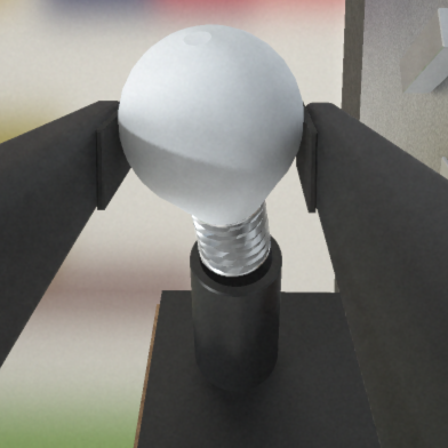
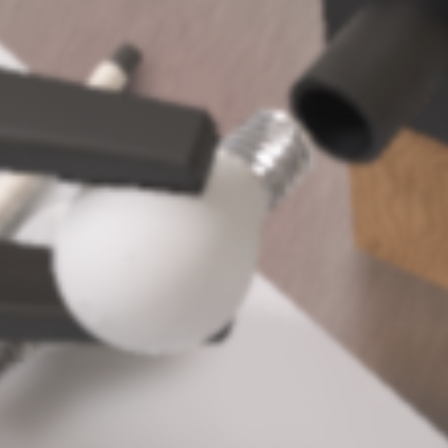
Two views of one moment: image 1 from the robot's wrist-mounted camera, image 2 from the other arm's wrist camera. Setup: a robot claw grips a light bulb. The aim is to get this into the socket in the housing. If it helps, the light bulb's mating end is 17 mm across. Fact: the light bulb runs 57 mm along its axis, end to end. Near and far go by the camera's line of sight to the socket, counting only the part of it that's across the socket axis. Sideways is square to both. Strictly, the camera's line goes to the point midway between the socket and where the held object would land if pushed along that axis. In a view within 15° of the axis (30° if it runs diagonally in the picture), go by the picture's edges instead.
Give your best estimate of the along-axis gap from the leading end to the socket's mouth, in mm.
9.7 mm

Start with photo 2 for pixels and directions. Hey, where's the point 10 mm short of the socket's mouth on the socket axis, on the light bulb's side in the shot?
(307, 154)

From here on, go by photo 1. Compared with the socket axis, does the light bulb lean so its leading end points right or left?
right

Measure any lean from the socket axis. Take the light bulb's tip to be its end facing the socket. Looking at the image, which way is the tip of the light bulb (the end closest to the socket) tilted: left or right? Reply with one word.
right

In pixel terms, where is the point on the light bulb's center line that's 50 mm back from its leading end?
(202, 68)

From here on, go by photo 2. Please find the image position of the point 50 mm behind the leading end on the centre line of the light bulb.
(115, 289)

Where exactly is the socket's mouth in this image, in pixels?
(334, 123)

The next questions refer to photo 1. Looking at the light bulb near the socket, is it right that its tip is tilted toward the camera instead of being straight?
No

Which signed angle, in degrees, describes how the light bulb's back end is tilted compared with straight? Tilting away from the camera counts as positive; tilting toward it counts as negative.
-3°

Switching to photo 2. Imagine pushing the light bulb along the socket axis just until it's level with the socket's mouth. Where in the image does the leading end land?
(309, 113)

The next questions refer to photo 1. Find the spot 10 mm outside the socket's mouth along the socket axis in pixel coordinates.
(235, 226)

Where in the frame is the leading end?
(235, 247)

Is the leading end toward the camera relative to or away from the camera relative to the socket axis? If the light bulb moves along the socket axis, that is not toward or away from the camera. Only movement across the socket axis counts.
toward

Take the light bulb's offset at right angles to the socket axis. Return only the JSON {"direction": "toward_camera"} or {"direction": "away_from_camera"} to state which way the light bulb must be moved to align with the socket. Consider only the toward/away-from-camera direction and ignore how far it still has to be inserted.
{"direction": "away_from_camera"}

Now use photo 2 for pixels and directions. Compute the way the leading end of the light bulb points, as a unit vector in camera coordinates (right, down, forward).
[0.53, -0.52, 0.68]

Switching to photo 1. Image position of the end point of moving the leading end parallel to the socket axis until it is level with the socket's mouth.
(235, 276)

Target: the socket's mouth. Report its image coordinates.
(236, 255)

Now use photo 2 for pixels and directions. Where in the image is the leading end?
(282, 142)
